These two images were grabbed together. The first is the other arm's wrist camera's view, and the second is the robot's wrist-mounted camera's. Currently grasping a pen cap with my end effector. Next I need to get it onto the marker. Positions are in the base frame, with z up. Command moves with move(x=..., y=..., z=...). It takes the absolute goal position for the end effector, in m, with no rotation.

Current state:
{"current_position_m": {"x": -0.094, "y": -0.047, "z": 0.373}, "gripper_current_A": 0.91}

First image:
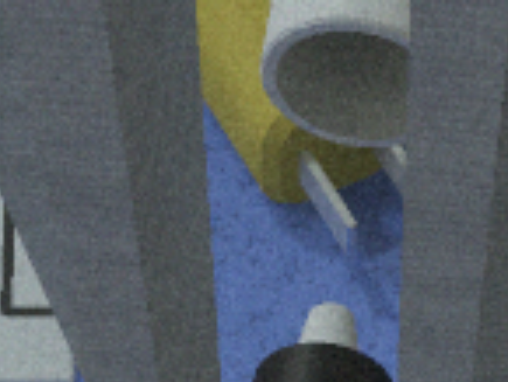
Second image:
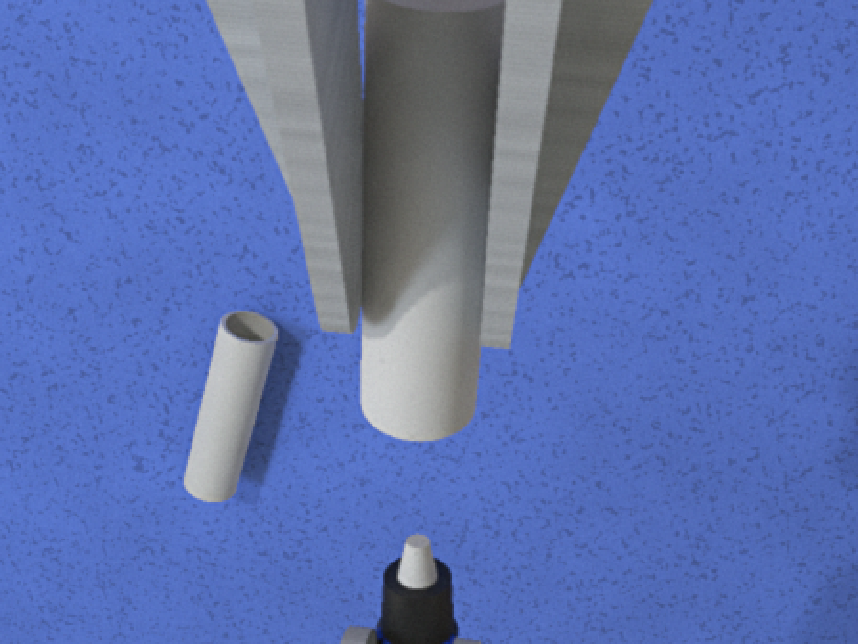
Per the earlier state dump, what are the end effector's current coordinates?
{"x": -0.094, "y": -0.047, "z": 0.373}
